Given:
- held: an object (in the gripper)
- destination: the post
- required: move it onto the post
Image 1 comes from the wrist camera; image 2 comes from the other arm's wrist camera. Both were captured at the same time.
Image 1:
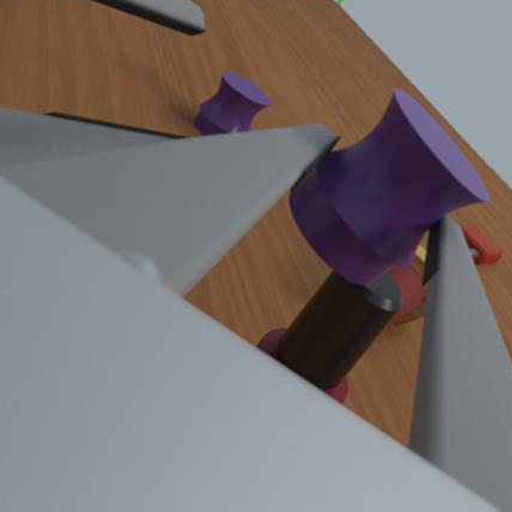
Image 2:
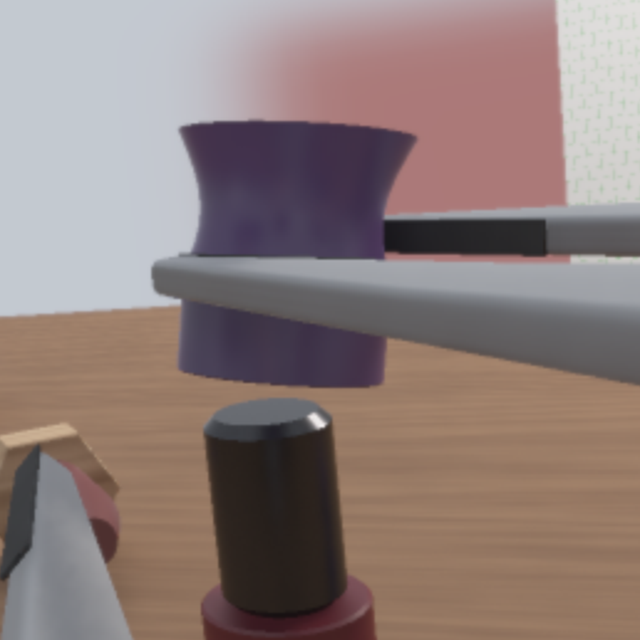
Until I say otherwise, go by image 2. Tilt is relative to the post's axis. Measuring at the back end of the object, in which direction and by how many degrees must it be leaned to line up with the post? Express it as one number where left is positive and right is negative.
+10°
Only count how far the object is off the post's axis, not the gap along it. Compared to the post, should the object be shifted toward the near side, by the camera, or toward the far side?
Toward the far side, 31 mm.
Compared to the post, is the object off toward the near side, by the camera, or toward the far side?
Toward the near side, 31 mm.
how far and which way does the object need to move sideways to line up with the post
3 mm left
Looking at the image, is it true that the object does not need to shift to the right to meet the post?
Yes
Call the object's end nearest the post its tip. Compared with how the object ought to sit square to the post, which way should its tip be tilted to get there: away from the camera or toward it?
Away from the camera
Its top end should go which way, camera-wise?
Toward the camera.
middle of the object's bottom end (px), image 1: (333, 235)
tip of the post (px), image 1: (375, 277)
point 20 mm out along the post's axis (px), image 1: (417, 224)
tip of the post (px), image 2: (265, 411)
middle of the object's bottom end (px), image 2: (278, 375)
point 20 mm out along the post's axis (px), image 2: (253, 297)
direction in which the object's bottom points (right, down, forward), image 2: [-0.06, 1.00, 0.08]
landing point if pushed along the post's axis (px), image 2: (287, 461)
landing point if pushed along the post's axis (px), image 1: (302, 275)
